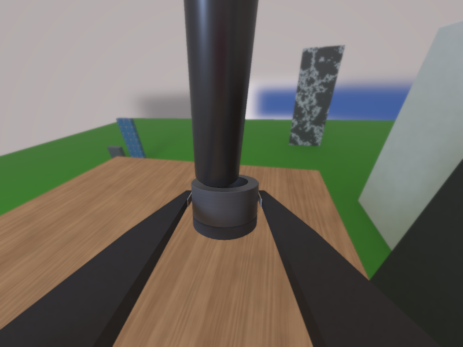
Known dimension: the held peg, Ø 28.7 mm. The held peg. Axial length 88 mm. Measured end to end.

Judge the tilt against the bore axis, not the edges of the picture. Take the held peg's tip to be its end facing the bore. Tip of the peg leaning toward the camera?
No
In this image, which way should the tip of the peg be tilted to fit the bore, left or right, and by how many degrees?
Right, 2 degrees
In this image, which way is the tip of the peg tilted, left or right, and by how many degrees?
Left, 2 degrees
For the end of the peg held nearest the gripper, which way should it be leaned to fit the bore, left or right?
left
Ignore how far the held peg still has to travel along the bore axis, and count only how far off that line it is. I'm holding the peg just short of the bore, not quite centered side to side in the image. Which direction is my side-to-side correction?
Rightward.
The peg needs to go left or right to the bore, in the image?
Right
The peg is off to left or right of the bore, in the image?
Left
